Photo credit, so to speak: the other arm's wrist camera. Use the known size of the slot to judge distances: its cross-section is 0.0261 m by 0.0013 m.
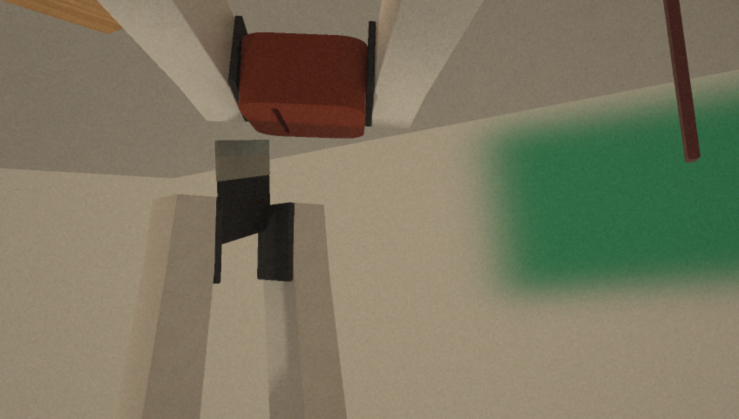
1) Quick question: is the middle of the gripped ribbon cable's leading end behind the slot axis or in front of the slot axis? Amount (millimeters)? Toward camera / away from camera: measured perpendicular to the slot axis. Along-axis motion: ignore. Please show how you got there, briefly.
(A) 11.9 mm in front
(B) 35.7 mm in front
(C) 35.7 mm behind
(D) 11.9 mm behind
Leading end at (244, 140), slot at (281, 122)
Gap along the axis ≈ 2.8 mm
Pushed straight in, it lands at (244, 129)
Its miss has a component of 10.1 px away from the viewer
Scale that way ≈ 0.85 px/mm
Offset = 10.1 / 0.85 = 11.9 mm
Final answer: D

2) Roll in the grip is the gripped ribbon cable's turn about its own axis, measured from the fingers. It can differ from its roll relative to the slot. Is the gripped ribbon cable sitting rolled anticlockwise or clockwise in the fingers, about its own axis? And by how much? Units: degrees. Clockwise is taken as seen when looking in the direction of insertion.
clockwise, 32°

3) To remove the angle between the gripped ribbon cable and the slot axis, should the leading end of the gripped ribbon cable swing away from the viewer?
yes

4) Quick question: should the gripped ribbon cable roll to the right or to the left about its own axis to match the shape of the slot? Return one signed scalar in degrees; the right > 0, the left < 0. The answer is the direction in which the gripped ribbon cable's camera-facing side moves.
20

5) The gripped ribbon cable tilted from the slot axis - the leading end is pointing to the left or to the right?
left

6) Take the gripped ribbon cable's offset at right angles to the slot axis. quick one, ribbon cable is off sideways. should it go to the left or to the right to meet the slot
to the right

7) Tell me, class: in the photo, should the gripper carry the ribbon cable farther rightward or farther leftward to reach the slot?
It should carry it farther rightward.
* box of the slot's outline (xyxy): [271, 108, 290, 133]
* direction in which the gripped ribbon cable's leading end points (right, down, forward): [0.00, -0.99, -0.13]
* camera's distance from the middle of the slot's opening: 14.5 cm
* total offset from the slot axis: 15.1 mm
